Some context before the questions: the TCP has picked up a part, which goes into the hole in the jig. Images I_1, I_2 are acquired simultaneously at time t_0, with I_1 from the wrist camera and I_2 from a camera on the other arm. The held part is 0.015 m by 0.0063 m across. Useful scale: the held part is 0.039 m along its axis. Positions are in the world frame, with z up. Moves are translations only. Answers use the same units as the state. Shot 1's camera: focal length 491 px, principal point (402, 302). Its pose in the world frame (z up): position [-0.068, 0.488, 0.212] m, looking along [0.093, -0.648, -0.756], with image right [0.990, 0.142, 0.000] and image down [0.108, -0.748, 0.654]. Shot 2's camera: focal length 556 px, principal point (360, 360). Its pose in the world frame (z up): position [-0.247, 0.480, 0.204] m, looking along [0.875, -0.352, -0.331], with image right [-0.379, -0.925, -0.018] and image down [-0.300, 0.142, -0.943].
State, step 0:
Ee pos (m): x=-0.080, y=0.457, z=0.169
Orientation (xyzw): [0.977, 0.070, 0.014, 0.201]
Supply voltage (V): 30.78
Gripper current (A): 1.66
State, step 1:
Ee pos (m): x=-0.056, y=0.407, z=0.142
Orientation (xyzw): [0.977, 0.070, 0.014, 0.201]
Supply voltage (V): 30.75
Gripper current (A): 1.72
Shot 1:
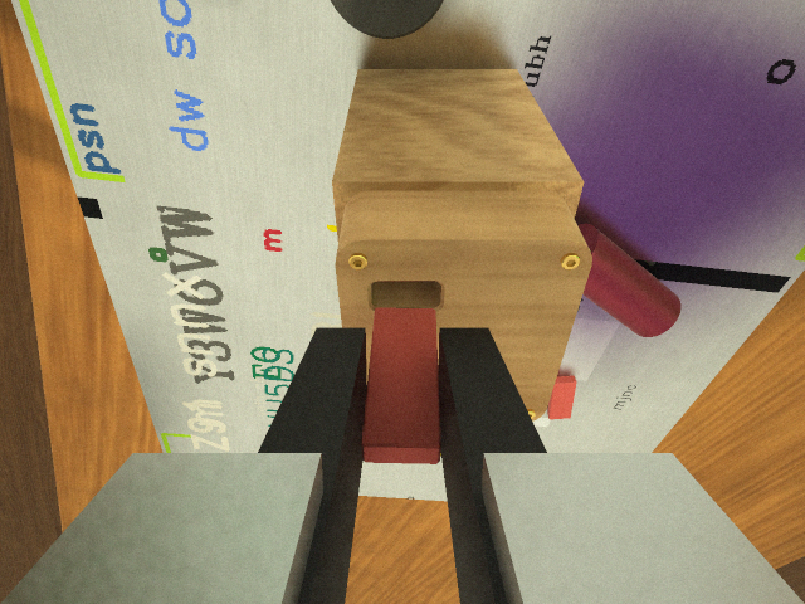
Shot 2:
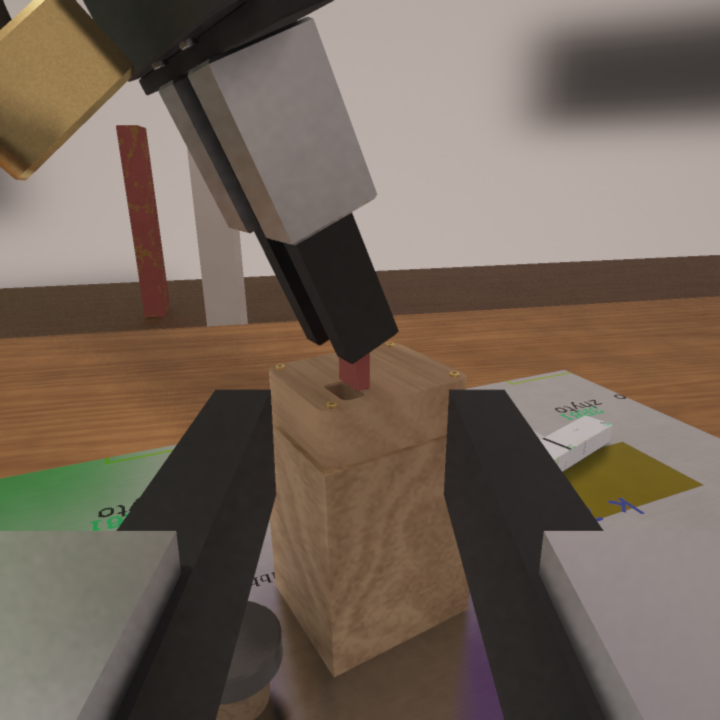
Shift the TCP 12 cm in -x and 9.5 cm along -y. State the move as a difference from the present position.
x=-0.120, y=-0.095, z=0.000

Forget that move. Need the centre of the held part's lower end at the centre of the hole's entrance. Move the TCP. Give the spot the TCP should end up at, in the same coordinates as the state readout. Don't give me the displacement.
x=-0.056, y=0.412, z=0.140

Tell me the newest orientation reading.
[0.977, 0.070, 0.014, 0.201]
